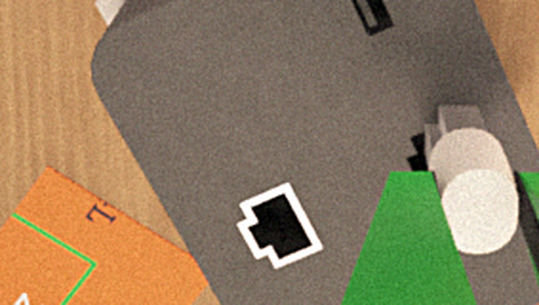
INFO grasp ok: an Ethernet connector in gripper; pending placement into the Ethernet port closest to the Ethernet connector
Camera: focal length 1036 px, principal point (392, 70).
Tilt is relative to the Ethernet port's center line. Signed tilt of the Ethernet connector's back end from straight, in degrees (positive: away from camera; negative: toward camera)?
-3.8°
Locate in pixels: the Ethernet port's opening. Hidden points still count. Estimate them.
(440, 157)
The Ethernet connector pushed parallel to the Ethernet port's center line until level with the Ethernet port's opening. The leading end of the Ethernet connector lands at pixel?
(455, 133)
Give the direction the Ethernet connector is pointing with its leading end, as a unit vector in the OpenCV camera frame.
[-0.04, -0.28, 0.96]
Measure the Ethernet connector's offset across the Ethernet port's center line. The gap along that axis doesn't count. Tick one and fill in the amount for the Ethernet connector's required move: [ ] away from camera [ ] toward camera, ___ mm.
Away from camera, 3.7 mm
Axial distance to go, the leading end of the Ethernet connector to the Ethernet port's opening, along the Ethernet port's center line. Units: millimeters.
1.6 mm
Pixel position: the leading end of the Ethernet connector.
(456, 136)
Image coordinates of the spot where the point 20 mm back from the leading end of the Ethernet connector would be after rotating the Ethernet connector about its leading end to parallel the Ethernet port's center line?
(473, 187)
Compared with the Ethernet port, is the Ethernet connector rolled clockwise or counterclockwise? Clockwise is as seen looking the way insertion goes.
clockwise
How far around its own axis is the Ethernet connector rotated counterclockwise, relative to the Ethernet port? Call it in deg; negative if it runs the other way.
-25.3
